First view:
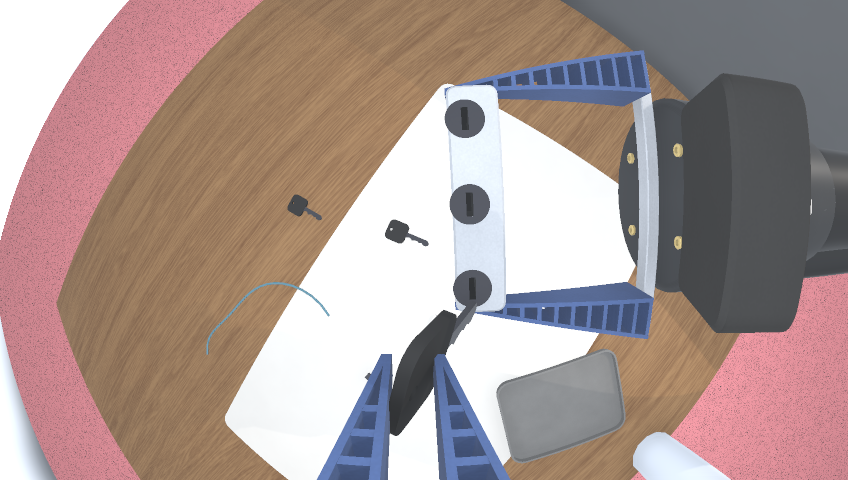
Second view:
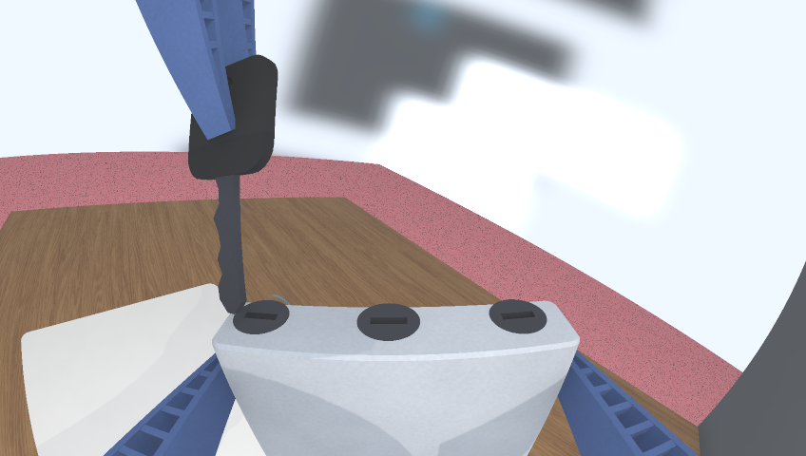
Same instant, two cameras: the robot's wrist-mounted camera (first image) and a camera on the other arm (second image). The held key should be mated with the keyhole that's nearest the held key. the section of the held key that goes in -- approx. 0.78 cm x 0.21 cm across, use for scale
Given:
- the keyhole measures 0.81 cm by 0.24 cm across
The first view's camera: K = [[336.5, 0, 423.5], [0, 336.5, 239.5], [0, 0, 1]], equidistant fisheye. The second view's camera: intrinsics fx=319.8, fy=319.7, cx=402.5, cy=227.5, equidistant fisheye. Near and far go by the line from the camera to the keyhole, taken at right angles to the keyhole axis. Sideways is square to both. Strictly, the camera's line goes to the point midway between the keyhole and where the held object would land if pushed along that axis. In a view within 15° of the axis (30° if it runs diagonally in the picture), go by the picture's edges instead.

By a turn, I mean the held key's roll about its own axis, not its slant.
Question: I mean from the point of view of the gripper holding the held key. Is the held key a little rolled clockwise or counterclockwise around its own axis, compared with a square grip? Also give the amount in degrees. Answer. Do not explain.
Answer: 13° clockwise
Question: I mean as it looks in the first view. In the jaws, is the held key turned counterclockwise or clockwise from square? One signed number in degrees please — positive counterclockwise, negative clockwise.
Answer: -13
